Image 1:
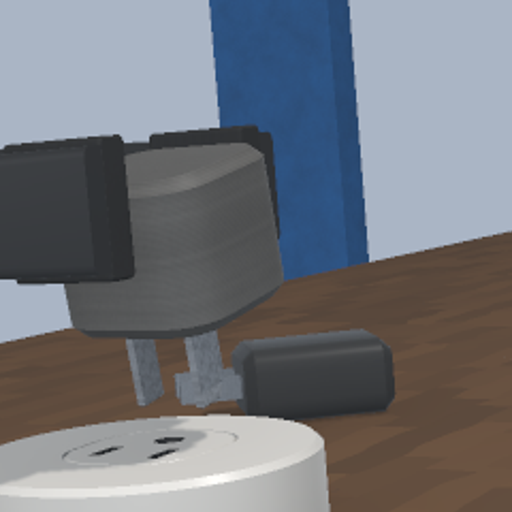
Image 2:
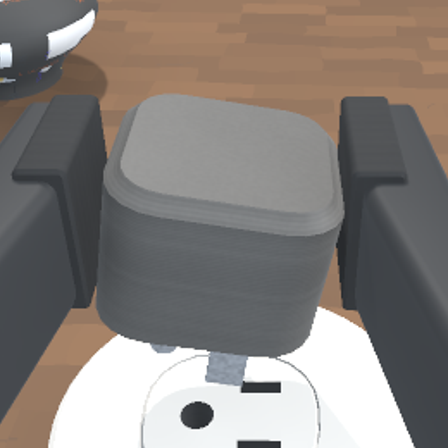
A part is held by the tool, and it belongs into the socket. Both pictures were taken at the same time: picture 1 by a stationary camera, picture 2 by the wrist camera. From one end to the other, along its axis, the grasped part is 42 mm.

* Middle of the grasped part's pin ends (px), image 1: [195, 392]
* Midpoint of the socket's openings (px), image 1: [150, 446]
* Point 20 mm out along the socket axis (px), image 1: [140, 337]
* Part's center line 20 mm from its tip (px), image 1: [176, 287]
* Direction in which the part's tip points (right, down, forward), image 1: [0.17, 0.96, 0.24]
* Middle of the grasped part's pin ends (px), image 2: [196, 350]
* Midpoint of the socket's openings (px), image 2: [230, 415]
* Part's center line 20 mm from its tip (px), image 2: [211, 264]
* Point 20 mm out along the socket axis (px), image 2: [226, 334]
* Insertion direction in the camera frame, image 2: [0.00, 0.83, 0.56]
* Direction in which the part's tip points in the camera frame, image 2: [-0.17, 0.82, 0.54]
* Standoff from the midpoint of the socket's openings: 9 mm
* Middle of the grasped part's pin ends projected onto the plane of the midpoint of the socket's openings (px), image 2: [199, 384]
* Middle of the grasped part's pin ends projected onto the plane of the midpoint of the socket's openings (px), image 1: [200, 441]

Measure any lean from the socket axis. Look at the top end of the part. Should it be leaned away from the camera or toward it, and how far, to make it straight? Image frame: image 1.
Away from the camera, 8 degrees

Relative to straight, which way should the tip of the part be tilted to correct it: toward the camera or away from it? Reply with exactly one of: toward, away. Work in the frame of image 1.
toward

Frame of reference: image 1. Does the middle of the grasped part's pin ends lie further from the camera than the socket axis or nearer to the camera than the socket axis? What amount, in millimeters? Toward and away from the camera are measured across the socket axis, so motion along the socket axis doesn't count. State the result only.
Further, 1 mm

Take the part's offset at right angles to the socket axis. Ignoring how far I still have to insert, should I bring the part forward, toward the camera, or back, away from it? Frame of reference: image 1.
I should bring it forward.

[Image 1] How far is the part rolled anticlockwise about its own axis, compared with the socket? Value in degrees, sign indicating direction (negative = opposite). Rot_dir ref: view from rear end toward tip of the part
0

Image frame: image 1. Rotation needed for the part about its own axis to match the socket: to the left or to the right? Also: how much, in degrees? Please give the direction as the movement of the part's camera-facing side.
0°

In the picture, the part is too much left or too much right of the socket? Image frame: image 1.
Too much right

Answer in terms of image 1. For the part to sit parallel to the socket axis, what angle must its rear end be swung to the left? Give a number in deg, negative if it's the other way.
-5

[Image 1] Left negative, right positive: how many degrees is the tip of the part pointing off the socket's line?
5°
